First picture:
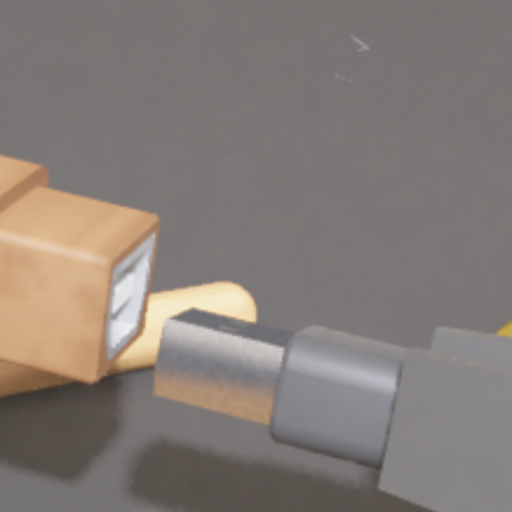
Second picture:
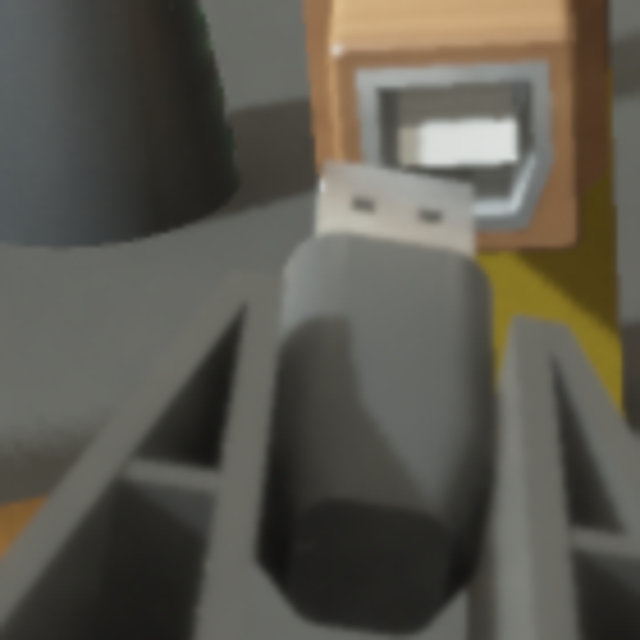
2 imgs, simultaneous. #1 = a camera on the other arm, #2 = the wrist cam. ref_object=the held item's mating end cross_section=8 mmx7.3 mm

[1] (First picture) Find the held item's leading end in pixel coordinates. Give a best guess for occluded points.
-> (169,350)
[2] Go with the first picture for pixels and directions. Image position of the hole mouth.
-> (128,298)
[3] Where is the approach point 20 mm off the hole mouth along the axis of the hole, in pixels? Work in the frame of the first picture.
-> (325,348)
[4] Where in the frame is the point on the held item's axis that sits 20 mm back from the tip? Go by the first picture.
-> (372,402)
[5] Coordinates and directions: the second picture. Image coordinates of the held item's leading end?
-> (387,232)
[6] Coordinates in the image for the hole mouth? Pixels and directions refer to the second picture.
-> (457,150)
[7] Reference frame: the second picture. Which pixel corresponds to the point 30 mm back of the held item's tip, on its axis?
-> (372,490)
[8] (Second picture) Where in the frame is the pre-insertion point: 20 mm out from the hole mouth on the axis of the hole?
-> (456,297)
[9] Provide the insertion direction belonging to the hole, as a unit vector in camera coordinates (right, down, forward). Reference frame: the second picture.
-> [-0.01, -0.47, 0.88]
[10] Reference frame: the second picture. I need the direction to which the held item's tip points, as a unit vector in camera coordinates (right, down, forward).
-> [-0.01, -0.47, 0.88]
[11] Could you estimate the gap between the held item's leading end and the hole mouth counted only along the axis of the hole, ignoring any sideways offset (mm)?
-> 6.0 mm
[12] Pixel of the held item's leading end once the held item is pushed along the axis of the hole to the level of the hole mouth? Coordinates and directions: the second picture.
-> (390,190)
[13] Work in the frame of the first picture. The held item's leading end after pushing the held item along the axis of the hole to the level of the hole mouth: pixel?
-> (110,334)
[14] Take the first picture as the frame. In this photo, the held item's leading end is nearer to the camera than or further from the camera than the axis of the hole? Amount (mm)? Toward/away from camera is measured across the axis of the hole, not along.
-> Nearer, 2.6 mm
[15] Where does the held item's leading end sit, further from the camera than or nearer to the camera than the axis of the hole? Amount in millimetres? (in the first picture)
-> Nearer, 2.6 mm
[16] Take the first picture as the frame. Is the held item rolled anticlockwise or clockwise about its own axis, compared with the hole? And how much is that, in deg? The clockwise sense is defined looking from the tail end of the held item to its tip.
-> Clockwise, 13.2°
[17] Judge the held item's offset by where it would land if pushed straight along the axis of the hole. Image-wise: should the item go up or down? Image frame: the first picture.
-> Up
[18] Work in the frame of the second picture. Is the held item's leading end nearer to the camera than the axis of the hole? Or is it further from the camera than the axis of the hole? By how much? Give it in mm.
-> Further, 2.5 mm
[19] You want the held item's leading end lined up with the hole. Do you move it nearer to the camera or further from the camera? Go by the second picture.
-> Nearer
